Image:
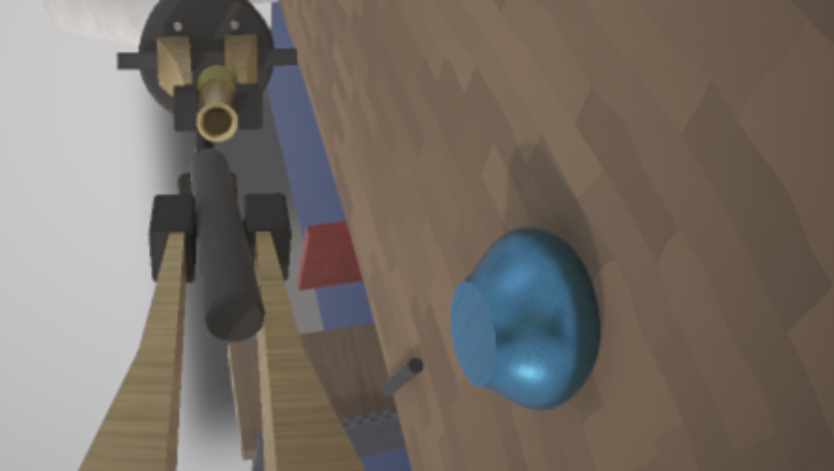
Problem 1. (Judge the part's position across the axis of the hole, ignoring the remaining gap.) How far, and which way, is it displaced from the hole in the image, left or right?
3 mm left
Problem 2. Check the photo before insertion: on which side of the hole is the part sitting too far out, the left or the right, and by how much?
The left, 3 mm
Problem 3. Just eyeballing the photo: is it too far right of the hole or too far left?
It's too far left.
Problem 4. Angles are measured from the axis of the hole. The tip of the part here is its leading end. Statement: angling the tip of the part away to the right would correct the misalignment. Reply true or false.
true
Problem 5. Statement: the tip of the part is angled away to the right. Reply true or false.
false
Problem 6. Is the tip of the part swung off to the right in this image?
No.
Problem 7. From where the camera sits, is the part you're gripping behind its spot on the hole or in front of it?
In front
